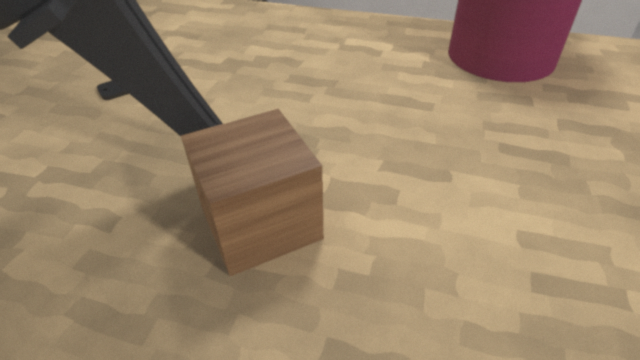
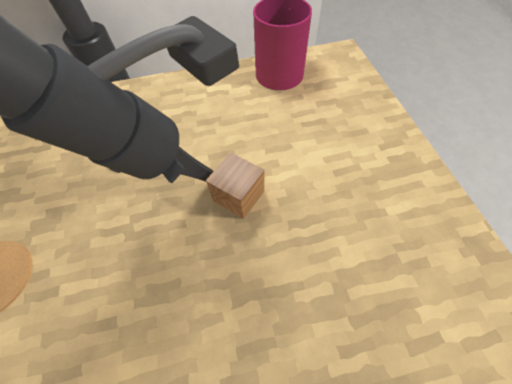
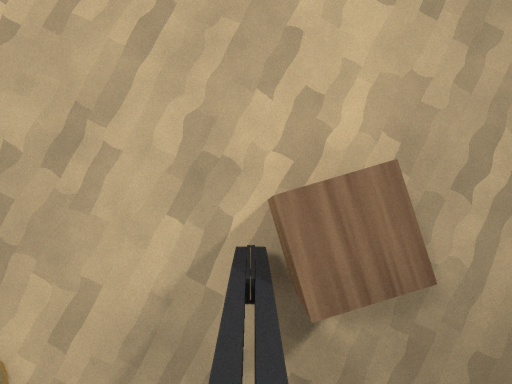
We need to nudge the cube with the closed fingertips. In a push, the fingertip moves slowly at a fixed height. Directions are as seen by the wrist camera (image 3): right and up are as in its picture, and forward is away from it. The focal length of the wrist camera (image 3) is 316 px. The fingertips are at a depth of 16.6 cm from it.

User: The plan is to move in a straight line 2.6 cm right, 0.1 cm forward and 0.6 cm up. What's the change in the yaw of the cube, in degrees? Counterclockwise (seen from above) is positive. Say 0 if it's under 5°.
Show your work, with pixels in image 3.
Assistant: The push goes from (250, 256) to (300, 244).
In image 3, it goes mostly right.
The center of mass is at (337, 234). Projected to the push's height, it's at (330, 232).
The push's line passes through the center of mass.
Pushing right, through the center of mass, slides it with almost no turn.
Answer: 0
